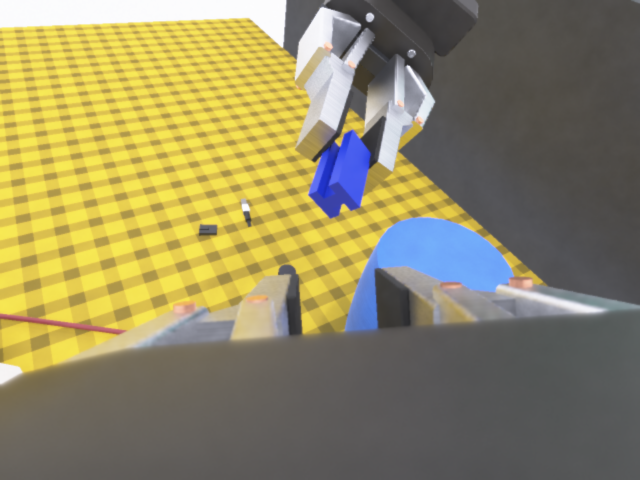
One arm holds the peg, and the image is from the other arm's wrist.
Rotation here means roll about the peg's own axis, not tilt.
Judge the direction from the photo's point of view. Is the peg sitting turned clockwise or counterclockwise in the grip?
clockwise
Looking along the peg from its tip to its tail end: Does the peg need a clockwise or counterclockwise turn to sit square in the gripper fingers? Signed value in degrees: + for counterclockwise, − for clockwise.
18
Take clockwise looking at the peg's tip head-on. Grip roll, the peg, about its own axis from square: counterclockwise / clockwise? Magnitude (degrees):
18° clockwise
